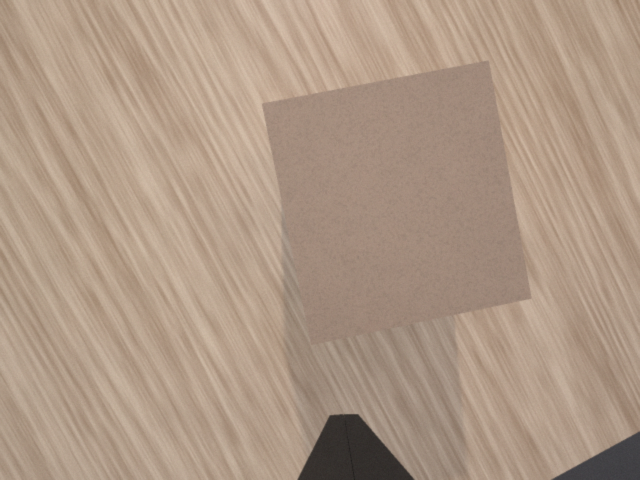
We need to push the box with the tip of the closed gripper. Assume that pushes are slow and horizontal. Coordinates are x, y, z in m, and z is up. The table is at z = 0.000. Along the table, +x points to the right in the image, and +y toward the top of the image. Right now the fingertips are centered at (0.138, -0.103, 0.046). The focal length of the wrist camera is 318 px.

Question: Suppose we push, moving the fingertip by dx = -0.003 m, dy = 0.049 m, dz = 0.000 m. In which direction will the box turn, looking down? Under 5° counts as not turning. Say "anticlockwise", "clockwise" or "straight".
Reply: clockwise

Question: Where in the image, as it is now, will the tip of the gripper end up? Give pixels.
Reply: (335, 274)

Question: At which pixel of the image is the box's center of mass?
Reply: (379, 209)

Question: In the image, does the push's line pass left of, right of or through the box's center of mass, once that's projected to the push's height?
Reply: Left of it

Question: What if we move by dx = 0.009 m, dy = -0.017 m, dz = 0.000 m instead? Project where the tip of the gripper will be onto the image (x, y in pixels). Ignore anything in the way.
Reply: (370, 469)

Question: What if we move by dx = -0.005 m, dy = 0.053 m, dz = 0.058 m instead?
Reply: (351, 299)
